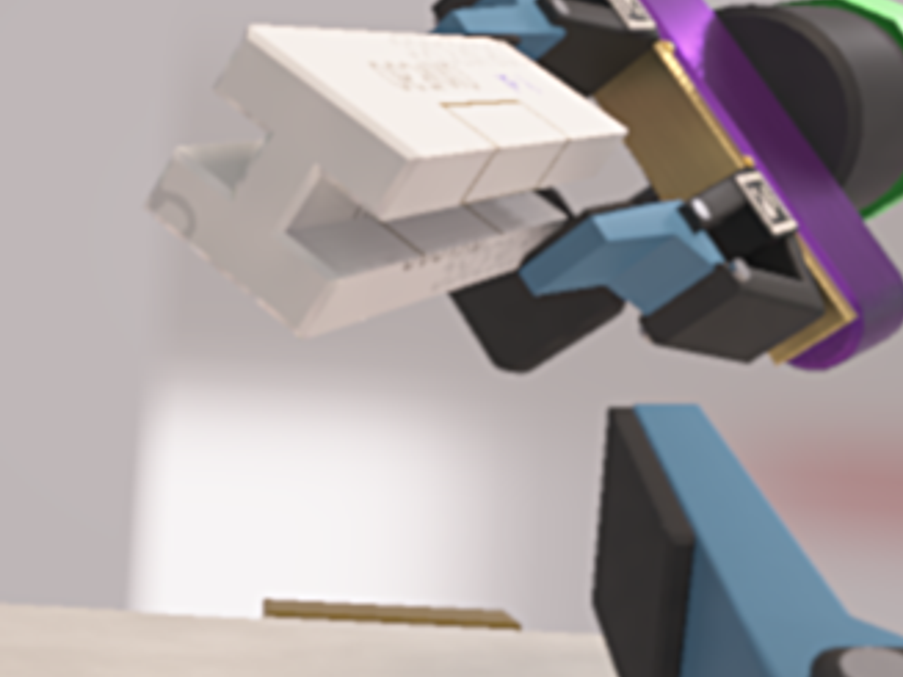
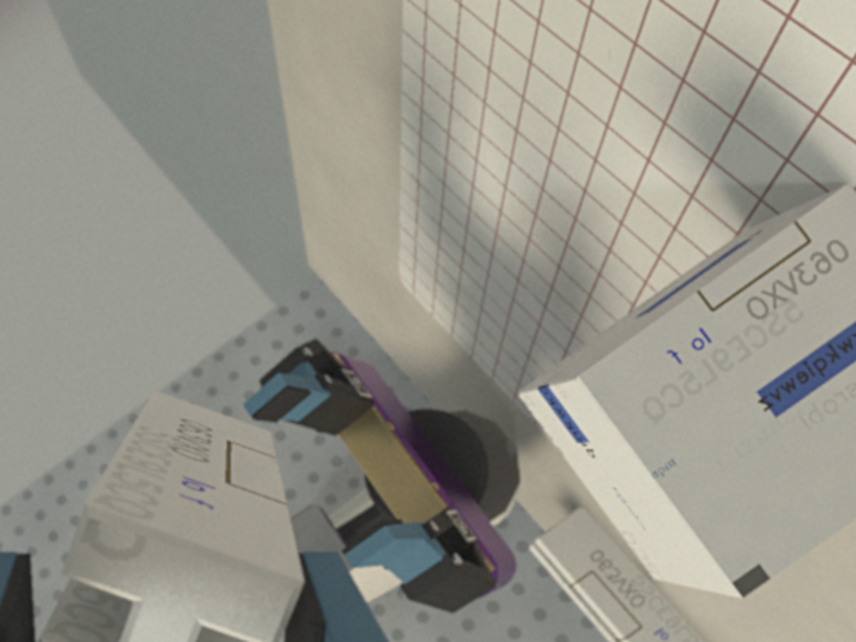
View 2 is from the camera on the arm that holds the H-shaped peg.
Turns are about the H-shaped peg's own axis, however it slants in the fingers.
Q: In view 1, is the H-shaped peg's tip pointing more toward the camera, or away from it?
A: toward
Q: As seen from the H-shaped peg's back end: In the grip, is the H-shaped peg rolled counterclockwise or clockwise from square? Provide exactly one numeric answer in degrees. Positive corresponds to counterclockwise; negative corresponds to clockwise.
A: -19.0
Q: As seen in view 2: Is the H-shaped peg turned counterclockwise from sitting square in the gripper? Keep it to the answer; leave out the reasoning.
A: no
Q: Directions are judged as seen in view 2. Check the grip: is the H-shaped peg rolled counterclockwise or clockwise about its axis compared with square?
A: clockwise
